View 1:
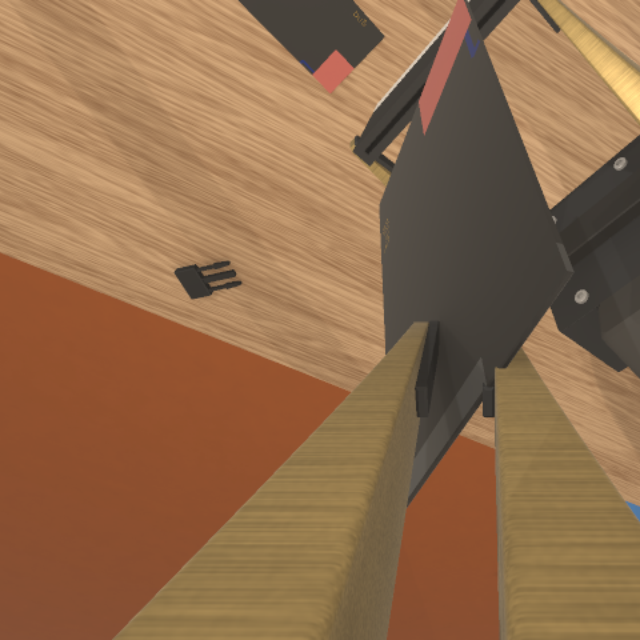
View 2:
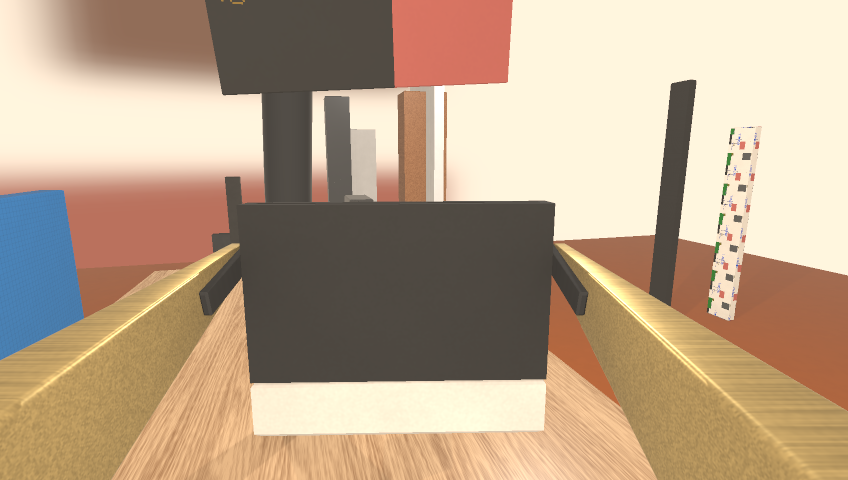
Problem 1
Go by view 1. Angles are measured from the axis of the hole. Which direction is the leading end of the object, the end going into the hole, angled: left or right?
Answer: left
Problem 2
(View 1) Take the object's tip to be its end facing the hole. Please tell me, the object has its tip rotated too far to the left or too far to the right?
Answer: Too far to the left.
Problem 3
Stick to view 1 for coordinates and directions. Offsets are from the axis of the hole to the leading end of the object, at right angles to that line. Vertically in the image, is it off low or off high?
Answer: Low
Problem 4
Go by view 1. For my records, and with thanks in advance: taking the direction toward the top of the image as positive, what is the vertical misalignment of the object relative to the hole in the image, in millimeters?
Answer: -2 mm
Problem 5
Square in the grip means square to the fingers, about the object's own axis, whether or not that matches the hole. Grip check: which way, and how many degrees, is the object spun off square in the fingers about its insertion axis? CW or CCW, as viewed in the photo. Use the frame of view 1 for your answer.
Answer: CW 25°
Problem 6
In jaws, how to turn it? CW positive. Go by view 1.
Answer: -25°
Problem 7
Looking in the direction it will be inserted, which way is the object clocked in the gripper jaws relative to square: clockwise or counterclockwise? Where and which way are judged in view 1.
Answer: Clockwise
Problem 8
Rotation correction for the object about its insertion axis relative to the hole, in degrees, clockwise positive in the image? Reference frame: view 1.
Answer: +21
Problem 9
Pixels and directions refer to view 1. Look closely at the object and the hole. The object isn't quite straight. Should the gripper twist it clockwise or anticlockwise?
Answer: clockwise
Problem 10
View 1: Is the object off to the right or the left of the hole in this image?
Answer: The left
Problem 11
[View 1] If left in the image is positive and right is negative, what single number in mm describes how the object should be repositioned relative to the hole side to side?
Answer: -2 mm
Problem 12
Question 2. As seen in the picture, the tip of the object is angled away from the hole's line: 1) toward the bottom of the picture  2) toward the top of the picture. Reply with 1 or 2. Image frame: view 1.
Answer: 2
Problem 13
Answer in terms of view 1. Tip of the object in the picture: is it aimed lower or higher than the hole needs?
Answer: higher
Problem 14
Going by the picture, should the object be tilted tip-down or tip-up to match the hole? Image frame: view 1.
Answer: tip-down
